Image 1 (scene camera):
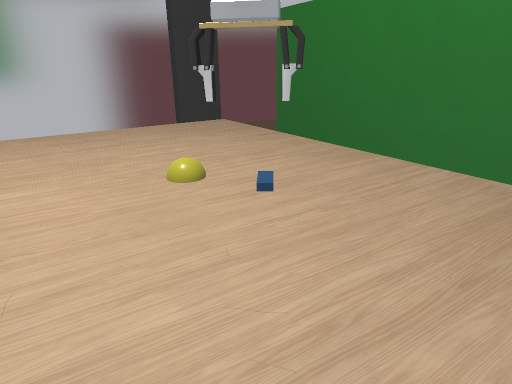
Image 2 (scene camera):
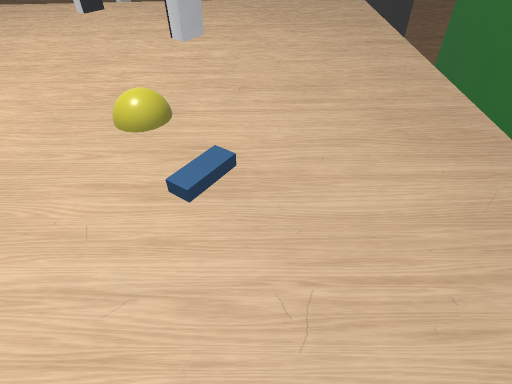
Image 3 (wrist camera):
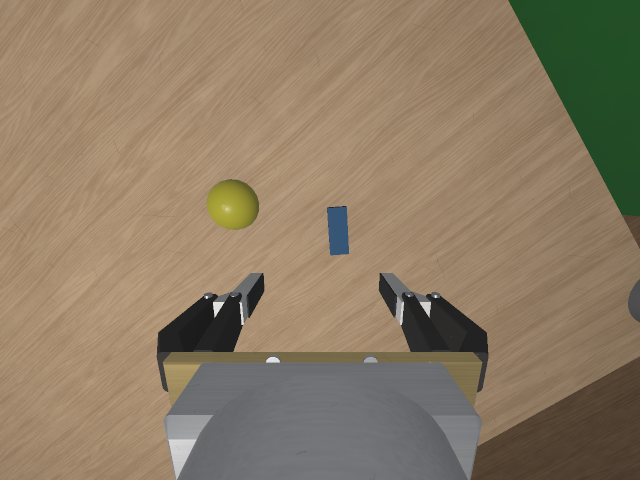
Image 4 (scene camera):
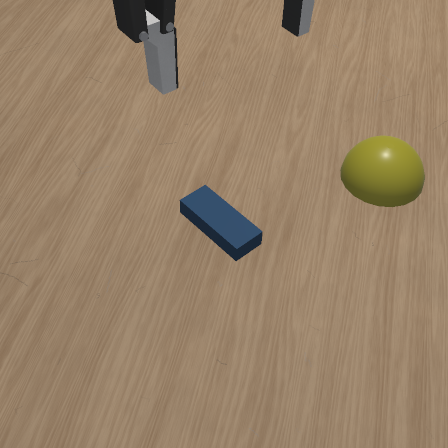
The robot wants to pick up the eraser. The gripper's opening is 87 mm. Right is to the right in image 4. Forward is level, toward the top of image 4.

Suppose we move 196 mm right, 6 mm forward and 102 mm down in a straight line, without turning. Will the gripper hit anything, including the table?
No.
